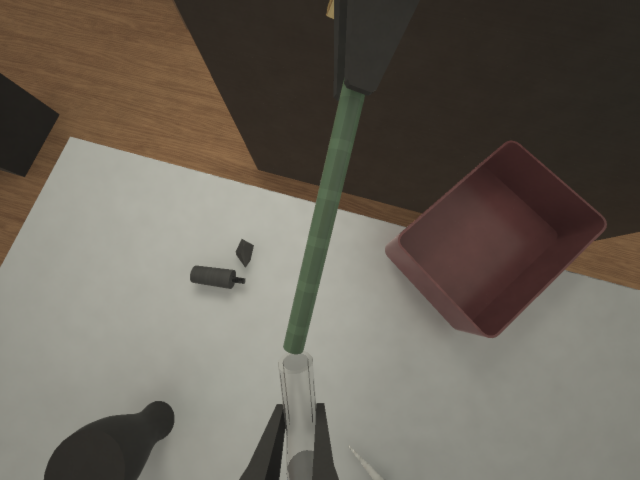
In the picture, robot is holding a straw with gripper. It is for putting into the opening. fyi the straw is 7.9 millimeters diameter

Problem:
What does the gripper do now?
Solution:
Swing the straw's rear end 17° left and 3° toward the camera, pivoting on its leading end. Shift the straw 7.6 mm away from the camera. Then push it straight in.
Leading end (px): [293, 347]
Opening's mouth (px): [295, 361]
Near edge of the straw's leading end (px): [294, 354]
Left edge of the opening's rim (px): [282, 363]
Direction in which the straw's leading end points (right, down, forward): [-0.22, 0.96, 0.14]
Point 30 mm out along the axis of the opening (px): [289, 294]
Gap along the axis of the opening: 11.8 mm
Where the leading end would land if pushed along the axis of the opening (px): [296, 374]
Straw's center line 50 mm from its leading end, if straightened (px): [280, 215]
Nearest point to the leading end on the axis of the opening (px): [293, 336]
